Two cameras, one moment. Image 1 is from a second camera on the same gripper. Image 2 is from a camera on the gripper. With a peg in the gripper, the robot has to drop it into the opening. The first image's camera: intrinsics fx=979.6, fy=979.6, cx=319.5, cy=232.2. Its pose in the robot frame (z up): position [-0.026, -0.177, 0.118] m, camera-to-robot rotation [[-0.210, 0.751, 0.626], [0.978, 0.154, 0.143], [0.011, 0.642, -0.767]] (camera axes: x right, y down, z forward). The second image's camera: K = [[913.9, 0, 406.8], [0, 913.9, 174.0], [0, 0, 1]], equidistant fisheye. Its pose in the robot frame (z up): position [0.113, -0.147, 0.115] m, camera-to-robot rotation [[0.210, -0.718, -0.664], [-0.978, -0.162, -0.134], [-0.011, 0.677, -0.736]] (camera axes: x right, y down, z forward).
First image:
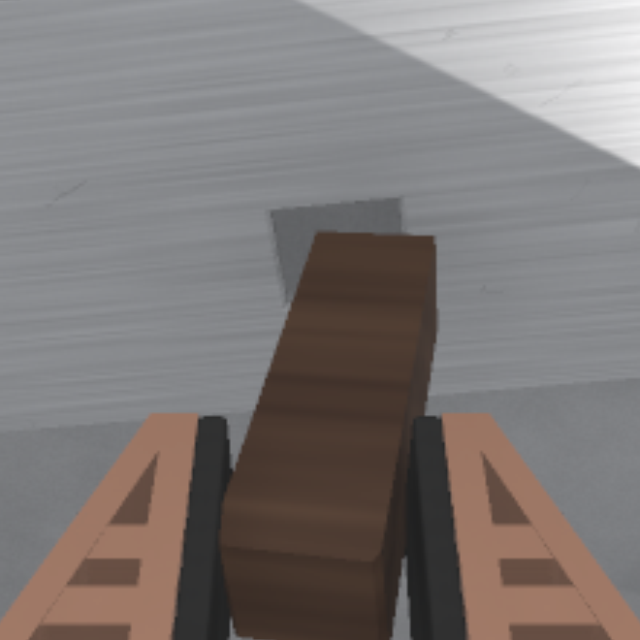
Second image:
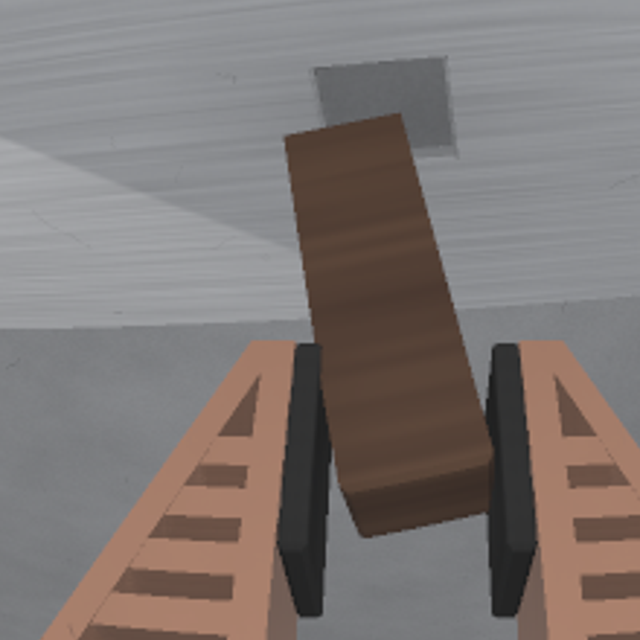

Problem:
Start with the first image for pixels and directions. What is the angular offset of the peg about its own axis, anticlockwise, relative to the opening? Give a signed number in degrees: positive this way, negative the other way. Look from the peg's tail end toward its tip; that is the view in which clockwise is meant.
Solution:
-1.2

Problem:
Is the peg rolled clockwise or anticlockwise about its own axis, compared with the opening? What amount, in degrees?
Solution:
Clockwise, 1.2°

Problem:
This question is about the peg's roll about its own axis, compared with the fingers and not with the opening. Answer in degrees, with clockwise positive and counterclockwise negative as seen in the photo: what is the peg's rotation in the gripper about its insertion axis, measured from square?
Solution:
-5.0°

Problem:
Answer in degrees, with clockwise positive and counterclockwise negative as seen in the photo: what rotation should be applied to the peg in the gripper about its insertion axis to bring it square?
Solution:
+5.0°

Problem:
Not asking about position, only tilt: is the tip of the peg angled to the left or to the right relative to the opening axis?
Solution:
Right

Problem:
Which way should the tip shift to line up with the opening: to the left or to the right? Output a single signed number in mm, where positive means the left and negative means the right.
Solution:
+4

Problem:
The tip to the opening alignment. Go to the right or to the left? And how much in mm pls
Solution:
Left, 4 mm

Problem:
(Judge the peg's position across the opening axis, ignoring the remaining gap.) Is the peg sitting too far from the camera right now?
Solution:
No

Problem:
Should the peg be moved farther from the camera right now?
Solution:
Yes

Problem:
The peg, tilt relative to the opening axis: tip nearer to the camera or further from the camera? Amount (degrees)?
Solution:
Further, 5.8°

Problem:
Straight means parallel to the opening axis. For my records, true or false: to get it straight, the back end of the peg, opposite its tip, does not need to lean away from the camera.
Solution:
False

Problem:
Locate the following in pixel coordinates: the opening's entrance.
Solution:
[341, 255]

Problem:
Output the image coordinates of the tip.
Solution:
[379, 278]

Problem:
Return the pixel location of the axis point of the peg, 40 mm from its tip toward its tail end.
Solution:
[306, 582]

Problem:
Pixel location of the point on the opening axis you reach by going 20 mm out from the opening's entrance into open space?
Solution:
[346, 385]

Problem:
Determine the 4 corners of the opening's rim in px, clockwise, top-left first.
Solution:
[269, 213], [399, 200], [407, 295], [287, 306]

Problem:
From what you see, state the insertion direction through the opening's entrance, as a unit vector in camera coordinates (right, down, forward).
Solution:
[-0.01, -0.64, 0.77]

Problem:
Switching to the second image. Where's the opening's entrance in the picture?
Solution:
[386, 116]

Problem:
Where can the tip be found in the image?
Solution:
[349, 160]

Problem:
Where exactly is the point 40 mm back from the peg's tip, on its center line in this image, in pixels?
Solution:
[419, 486]

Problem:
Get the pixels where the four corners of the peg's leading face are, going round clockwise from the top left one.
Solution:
[289, 134], [394, 113], [403, 183], [307, 203]

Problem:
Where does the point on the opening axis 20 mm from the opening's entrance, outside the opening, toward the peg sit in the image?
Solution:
[380, 241]

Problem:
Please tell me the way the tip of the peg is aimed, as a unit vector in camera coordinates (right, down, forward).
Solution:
[-0.19, -0.72, 0.66]

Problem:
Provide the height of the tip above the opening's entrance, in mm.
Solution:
6 mm

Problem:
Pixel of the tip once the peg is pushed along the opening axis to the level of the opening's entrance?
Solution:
[351, 127]

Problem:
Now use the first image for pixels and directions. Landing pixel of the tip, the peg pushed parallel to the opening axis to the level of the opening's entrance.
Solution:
[376, 244]

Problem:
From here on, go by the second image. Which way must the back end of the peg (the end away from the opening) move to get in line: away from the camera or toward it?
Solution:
Toward it

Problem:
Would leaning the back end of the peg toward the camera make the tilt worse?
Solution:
No
